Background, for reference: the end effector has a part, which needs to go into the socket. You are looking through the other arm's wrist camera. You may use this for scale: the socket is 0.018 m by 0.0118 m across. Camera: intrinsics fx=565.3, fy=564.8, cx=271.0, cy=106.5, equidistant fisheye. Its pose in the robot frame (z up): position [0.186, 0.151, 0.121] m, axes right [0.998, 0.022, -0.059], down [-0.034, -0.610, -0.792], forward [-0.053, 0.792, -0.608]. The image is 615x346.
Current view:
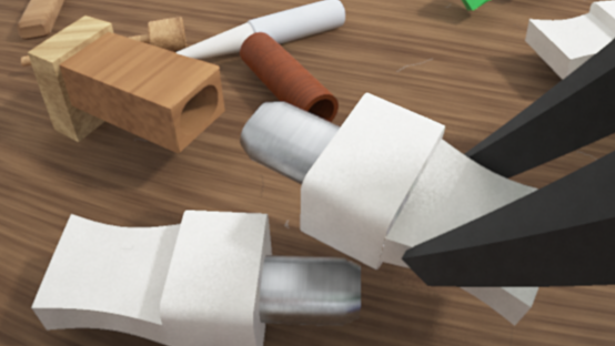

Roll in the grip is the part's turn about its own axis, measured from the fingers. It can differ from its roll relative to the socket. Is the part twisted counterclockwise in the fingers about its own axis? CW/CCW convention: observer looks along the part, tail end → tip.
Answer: yes
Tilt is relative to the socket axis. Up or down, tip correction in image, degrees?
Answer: Down 5°
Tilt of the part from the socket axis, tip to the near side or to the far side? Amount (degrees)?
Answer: 4° to the near side
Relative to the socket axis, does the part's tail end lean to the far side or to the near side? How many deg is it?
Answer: 4° to the far side
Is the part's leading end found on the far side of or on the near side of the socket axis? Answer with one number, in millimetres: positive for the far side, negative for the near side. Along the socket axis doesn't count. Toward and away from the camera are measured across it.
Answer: -17
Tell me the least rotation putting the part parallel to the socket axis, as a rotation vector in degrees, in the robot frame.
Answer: [-3, -6, 1]
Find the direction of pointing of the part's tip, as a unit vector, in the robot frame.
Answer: [-0.84, 0.52, 0.11]
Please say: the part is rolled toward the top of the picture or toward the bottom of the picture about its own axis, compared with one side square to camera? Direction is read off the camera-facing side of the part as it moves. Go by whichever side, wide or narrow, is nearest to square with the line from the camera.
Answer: up
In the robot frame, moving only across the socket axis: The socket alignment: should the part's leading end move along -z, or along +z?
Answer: -z
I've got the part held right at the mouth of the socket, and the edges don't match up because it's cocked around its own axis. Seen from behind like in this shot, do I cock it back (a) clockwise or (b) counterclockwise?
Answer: a
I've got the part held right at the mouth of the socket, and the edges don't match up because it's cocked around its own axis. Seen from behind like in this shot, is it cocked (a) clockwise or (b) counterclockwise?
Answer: b
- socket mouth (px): (199, 109)
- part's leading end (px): (255, 124)
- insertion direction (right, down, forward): [-0.84, -0.29, 0.46]
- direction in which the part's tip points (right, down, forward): [-0.84, -0.38, 0.39]
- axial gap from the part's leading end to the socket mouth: 28 mm
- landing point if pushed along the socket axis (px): (167, 92)
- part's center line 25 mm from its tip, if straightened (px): (350, 159)
